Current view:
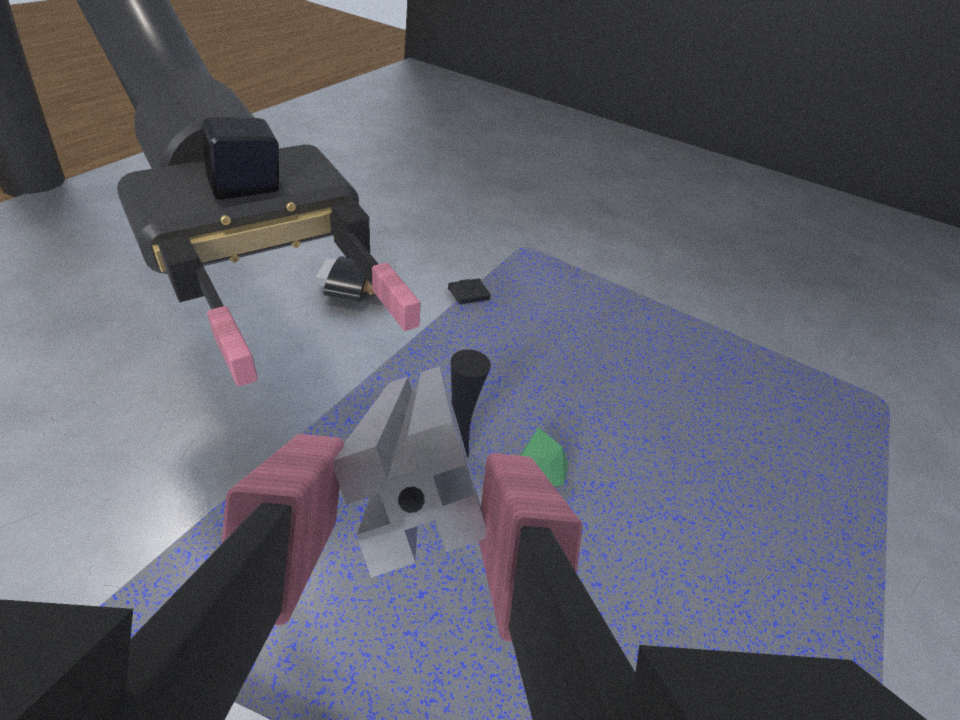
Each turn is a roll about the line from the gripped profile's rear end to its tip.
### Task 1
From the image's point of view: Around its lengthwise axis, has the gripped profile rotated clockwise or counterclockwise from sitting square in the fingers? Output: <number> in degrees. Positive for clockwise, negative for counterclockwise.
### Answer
-24
